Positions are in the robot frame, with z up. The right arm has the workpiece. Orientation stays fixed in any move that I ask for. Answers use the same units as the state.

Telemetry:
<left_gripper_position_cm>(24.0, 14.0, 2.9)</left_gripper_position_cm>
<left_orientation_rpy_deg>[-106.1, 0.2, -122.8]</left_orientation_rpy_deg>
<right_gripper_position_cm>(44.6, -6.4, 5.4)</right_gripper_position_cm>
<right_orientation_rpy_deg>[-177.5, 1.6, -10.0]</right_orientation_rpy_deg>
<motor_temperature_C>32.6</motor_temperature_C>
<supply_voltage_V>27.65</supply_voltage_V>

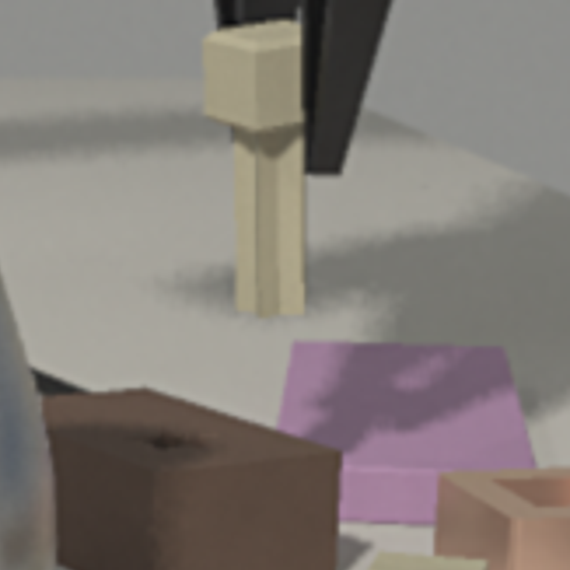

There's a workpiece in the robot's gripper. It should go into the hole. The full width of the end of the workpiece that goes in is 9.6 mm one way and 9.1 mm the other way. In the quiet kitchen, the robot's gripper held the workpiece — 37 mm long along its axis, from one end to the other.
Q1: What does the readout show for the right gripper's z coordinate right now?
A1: 5.4 cm
